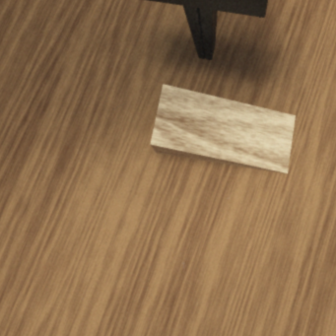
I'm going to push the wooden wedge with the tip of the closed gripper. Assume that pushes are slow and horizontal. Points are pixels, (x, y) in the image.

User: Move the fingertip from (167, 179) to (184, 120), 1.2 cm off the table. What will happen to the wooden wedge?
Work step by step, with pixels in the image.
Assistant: In the image, it goes mostly up.
The center of mass is at (208, 128).
The push's line passes left of the center of mass.
Pushing up, left of the center of mass, turns it clockwise.
Answer: It slides, and turns clockwise by about 25° (seen from above).
